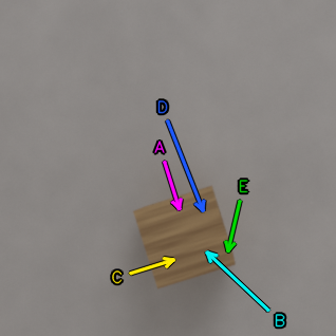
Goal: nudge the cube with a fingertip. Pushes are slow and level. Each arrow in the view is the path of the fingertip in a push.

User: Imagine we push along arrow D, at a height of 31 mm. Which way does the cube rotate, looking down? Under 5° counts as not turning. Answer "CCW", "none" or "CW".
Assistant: CW

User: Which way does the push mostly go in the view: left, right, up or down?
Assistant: down

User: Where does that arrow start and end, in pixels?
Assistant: From (167, 121) to (202, 210)
